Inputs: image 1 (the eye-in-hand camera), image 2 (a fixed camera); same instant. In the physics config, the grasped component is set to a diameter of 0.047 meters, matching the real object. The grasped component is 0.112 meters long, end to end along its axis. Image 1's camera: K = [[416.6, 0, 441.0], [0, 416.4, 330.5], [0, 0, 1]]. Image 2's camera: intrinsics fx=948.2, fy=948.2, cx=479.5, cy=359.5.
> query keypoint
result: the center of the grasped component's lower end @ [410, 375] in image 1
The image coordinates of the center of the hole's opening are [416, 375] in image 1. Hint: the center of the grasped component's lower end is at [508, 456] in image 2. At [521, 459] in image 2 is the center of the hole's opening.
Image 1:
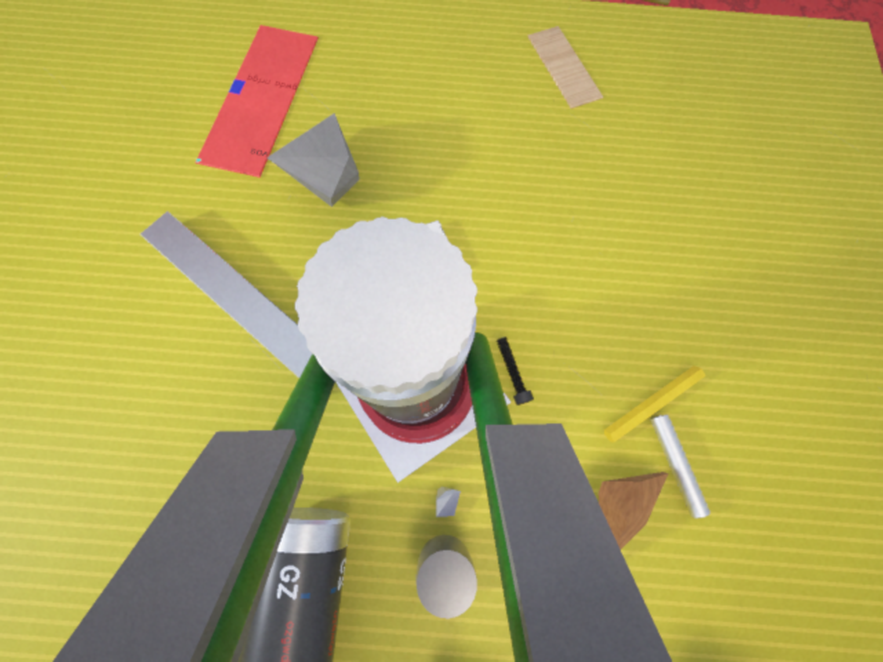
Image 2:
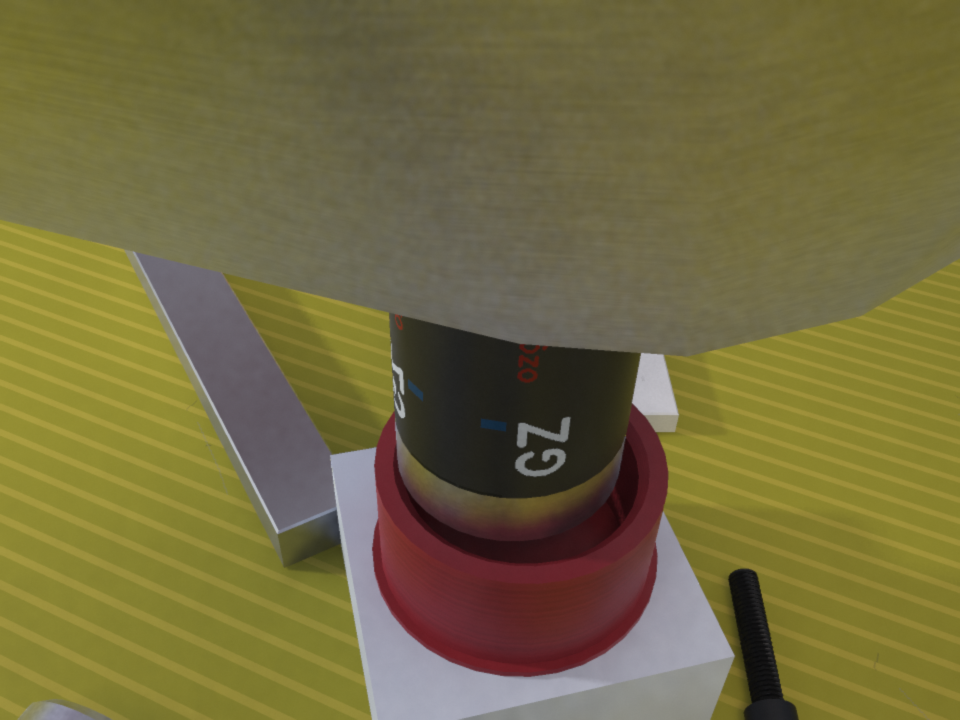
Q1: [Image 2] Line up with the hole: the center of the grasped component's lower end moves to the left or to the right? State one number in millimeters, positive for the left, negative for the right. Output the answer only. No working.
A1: -2.8
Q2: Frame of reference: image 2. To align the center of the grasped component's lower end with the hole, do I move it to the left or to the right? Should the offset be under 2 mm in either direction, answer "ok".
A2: right
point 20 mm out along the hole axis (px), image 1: [414, 367]
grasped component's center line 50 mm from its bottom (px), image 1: [403, 353]
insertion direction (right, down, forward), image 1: [-0.02, 0.28, 0.96]
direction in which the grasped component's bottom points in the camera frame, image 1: [-0.02, 0.28, 0.96]
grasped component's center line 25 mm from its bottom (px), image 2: [513, 371]
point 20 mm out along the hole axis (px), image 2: [526, 392]
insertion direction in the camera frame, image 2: [-0.02, 0.74, 0.68]
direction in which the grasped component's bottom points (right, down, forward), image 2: [-0.02, 0.74, 0.68]
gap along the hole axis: 0.1 mm
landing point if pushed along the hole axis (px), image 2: [508, 457]
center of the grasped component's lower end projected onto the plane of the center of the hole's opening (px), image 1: [410, 375]
